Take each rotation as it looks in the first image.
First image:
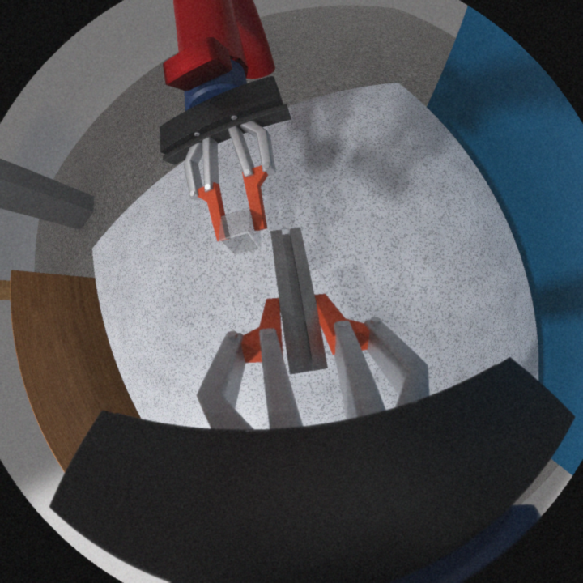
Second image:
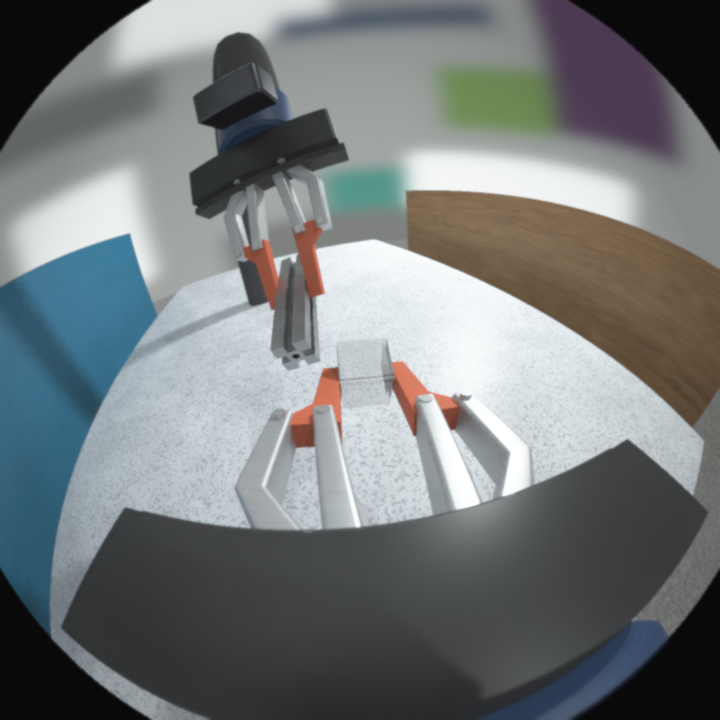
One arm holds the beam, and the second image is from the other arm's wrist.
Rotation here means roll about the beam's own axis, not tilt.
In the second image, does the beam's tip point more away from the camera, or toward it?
toward
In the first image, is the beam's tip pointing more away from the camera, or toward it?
away
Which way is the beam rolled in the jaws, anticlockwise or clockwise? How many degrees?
0 degrees
